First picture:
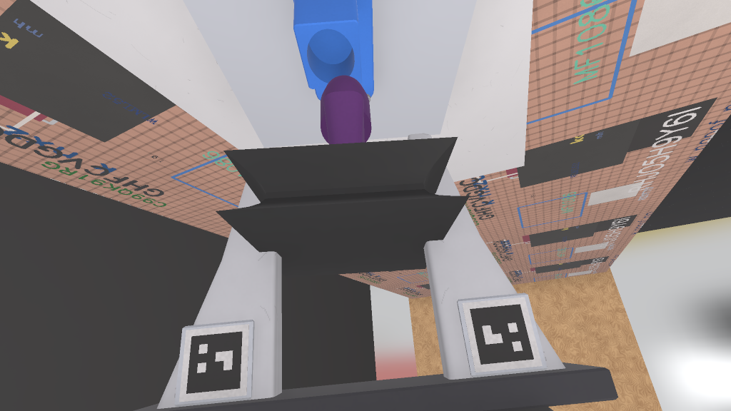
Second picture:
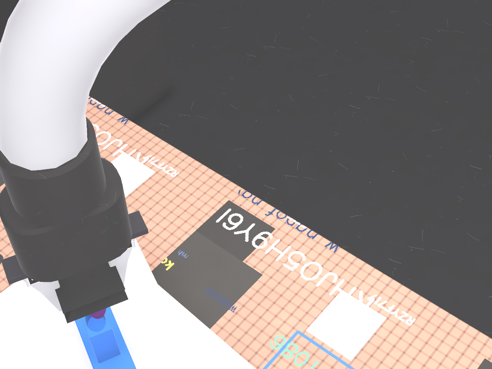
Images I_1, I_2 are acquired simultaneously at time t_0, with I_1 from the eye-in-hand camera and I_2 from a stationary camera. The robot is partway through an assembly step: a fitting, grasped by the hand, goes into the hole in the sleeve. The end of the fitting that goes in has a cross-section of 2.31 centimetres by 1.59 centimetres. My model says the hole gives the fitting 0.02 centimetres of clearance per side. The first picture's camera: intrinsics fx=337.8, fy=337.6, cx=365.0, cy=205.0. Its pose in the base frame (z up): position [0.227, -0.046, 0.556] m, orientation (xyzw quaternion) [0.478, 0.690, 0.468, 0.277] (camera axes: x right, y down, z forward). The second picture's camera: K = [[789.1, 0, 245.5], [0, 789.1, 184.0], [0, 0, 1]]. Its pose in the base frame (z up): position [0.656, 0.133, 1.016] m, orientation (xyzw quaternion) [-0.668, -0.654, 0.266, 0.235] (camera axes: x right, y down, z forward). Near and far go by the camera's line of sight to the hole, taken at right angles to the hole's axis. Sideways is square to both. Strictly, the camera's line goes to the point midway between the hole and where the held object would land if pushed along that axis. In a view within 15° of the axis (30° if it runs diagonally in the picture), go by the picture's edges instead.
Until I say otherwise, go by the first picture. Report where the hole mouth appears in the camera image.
(331, 59)

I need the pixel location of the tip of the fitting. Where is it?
(344, 97)

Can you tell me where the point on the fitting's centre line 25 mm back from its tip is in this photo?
(347, 162)

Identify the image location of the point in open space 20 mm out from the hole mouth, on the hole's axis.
(332, 104)

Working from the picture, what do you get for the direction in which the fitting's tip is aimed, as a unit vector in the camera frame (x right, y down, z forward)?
[-0.06, -0.91, 0.41]

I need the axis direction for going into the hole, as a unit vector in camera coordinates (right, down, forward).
[-0.06, -0.91, 0.41]

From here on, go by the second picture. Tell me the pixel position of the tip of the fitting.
(96, 309)

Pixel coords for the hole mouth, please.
(95, 320)

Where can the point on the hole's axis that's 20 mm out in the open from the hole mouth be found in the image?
(90, 306)

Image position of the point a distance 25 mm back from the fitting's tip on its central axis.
(90, 291)

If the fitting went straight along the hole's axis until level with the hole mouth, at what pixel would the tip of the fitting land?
(100, 319)

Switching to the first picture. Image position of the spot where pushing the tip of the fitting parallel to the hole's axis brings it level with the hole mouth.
(343, 61)

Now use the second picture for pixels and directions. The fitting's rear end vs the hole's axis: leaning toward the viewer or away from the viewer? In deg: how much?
0°

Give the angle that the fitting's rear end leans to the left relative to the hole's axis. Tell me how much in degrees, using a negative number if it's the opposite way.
0

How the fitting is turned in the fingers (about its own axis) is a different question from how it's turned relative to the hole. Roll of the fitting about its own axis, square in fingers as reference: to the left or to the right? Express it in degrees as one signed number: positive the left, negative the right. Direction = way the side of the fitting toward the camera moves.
1

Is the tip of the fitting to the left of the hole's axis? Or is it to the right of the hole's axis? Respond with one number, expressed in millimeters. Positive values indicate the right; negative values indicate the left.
4.0
